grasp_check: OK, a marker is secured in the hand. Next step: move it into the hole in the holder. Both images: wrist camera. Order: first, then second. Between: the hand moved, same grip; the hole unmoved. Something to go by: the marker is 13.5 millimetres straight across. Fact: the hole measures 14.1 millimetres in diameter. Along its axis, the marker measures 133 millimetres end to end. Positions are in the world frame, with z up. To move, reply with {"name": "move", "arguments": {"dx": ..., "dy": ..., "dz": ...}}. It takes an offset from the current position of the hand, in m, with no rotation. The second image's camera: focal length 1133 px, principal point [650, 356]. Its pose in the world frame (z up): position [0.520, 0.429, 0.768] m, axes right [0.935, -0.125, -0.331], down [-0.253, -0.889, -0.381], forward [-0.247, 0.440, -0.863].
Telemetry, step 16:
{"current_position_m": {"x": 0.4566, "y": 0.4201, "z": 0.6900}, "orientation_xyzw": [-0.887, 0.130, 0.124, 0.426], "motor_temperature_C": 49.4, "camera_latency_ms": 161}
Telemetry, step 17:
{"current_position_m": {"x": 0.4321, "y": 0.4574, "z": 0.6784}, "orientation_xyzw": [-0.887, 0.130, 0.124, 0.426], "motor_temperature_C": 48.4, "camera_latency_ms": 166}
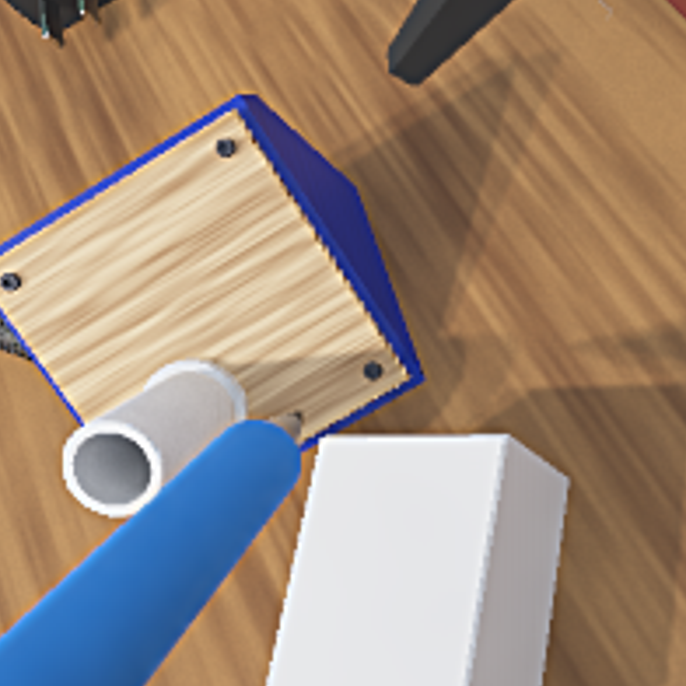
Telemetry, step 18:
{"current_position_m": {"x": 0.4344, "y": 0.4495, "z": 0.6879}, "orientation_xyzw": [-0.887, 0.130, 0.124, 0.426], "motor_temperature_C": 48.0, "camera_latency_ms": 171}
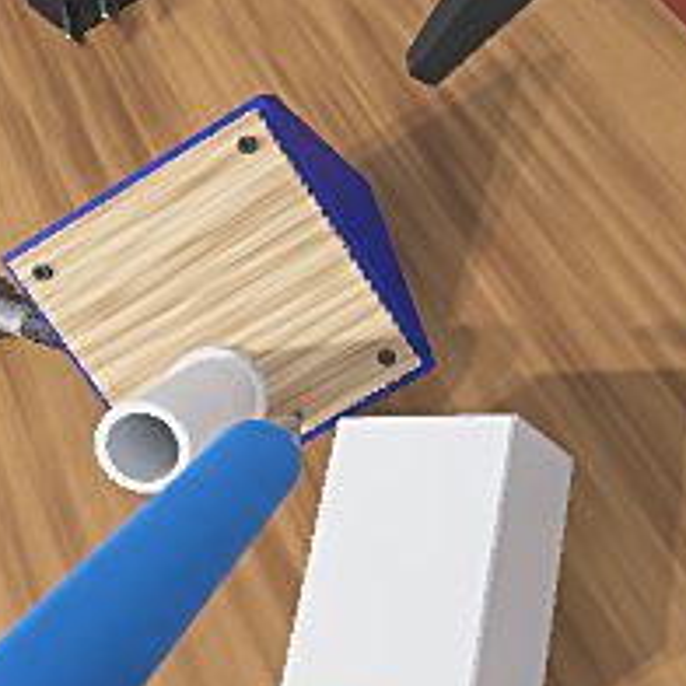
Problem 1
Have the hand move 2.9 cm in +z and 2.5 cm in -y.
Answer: {"name": "move", "arguments": {"dx": 0.0000, "dy": -0.0250, "dz": 0.0290}}

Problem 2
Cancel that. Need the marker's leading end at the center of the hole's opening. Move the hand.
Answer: {"name": "move", "arguments": {"dx": -0.0381, "dy": 0.0050, "dz": -0.0049}}

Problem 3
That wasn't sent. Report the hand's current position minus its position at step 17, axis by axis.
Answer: {"x": 0.0023, "y": -0.0079, "z": 0.0095}
